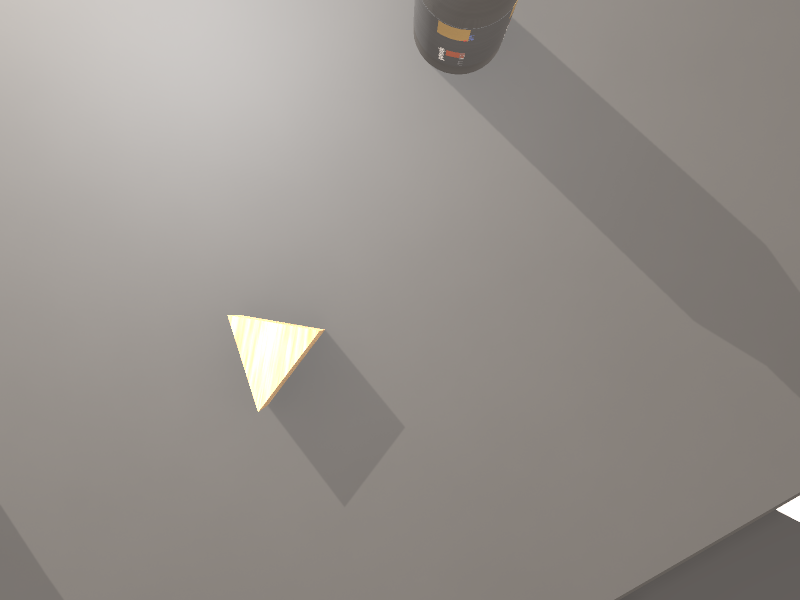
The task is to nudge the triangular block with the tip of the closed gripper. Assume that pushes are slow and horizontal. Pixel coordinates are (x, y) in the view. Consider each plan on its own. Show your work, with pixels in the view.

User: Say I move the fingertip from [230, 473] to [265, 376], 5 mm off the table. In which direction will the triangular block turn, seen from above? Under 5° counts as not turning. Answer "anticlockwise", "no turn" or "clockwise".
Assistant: Center of mass: [272, 351]
The line of the push goes through the center of mass.
The fingertip meets that side 53° from head-on, so it slides along it, and the force ends up right of the center of mass.
That turns it counterclockwise.
Answer: anticlockwise

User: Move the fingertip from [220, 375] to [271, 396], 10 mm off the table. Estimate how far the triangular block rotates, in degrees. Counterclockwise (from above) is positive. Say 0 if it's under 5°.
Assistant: Center of mass: [272, 351]
Looking along the push, its line passes 20 mm right of the center of mass.
Pushing on the right turns it counterclockwise.
Answer: 34

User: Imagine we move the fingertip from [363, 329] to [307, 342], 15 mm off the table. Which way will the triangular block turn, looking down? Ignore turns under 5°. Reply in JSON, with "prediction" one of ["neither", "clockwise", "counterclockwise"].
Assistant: Center of mass: [272, 351]
The line of the push goes through the center of mass.
The fingertip meets that side 50° from head-on, so it slides along it, and the force ends up right of the center of mass.
That turns it counterclockwise.
Answer: {"prediction": "counterclockwise"}
